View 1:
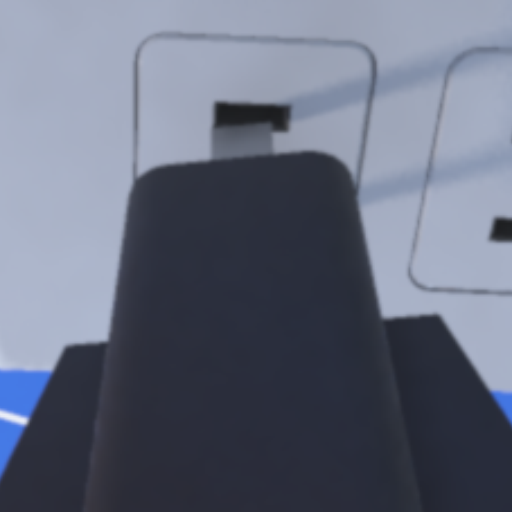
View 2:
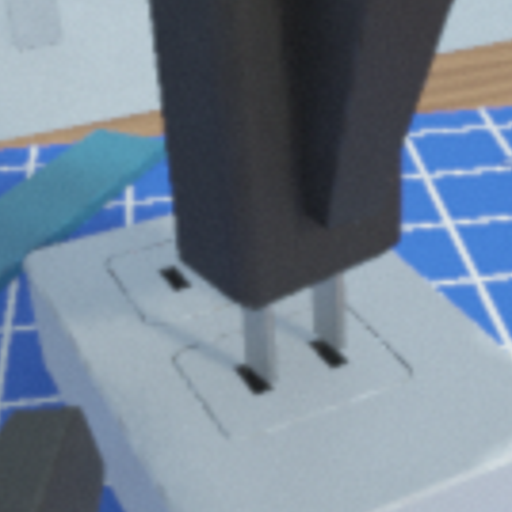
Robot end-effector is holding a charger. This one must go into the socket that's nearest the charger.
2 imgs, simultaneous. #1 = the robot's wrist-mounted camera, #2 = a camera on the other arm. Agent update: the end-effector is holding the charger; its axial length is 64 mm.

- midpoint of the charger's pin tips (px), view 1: [247, 181]
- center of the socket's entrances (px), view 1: [247, 169]
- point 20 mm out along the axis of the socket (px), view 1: [252, 276]
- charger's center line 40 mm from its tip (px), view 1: [258, 447]
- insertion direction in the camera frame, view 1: [0.02, -0.56, 0.83]
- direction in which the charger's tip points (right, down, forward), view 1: [0.02, -0.56, 0.83]
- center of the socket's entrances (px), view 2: [291, 365]
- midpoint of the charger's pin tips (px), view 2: [296, 357]
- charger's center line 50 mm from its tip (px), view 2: [281, 46]
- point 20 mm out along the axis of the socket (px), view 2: [285, 254]
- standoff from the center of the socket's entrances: 1.1 mm
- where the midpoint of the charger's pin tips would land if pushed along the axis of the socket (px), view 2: [296, 363]
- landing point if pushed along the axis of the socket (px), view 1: [247, 176]
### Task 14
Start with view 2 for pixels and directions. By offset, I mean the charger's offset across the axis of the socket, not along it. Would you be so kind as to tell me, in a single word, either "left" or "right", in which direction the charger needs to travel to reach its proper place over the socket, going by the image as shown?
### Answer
left
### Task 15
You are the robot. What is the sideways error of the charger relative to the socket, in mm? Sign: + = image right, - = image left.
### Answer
+0.8 mm
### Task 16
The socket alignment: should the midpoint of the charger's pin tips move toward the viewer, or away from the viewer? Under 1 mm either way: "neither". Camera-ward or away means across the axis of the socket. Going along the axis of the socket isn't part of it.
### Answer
neither
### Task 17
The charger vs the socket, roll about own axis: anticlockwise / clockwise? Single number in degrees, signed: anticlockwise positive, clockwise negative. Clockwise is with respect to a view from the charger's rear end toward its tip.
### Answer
9
